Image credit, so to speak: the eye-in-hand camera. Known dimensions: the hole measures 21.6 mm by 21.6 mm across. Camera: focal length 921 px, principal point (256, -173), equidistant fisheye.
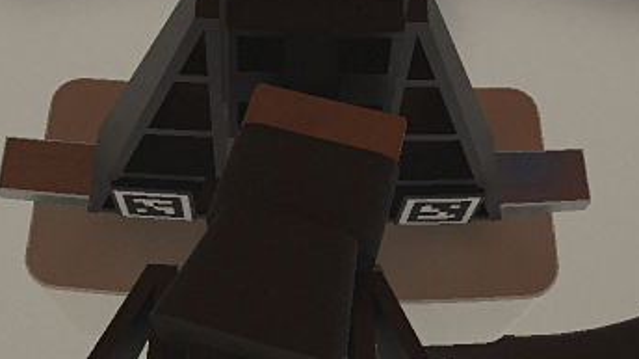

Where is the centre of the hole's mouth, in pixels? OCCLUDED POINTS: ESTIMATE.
(311, 89)

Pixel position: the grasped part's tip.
(329, 133)

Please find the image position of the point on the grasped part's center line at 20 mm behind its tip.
(290, 259)

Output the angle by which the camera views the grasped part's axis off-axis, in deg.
64

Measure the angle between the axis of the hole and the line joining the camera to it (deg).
48

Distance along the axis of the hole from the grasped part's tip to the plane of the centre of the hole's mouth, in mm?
6.7 mm

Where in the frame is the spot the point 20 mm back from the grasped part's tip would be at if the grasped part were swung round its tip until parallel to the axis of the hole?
(332, 251)

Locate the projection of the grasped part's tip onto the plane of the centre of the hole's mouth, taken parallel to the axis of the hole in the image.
(328, 98)

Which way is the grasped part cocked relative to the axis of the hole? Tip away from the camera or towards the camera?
Towards

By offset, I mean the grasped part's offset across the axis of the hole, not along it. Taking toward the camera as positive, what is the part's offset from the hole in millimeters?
-2.2 mm

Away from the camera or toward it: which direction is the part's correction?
Toward the camera.

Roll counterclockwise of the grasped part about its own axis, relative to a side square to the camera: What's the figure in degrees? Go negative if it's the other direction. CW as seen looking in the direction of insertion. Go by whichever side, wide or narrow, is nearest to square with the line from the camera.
5

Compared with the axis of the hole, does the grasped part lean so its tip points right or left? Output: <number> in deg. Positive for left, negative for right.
-16

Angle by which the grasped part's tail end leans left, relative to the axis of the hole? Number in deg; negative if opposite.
16

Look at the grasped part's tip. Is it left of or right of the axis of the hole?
Right
